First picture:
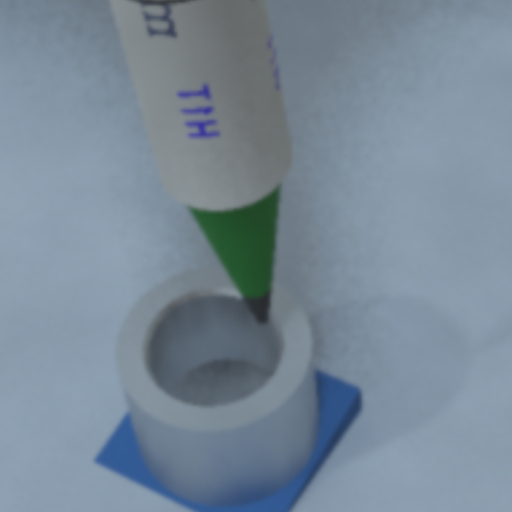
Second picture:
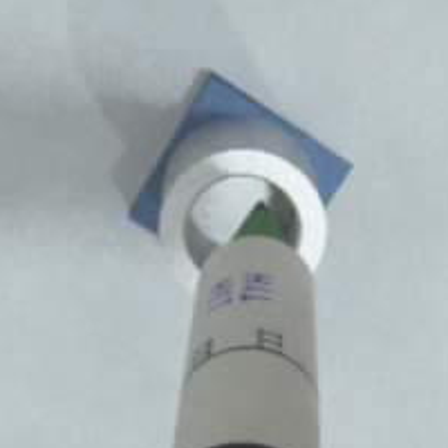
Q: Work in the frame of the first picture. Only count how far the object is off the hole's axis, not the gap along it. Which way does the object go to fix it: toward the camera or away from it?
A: Away from the camera, 4.0 mm.
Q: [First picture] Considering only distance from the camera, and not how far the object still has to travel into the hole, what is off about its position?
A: It is too close to the camera
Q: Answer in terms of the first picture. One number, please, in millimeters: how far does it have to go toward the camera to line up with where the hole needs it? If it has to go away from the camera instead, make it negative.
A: -4.0 mm
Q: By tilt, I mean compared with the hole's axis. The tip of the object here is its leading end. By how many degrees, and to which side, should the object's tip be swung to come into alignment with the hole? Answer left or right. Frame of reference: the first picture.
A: 3 degrees, left
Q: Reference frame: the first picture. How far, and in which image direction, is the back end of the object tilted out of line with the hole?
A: 3° to the left
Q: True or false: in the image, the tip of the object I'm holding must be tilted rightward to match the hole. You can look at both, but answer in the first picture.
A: False
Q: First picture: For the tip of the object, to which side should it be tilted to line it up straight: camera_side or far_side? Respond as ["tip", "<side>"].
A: ["tip", "far_side"]
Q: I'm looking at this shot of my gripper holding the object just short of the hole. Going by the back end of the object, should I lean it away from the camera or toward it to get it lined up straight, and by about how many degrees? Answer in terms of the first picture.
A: Toward the camera, 4°
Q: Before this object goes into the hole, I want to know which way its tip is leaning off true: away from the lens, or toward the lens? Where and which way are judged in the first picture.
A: Toward the lens
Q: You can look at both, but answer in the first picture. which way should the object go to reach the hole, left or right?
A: left
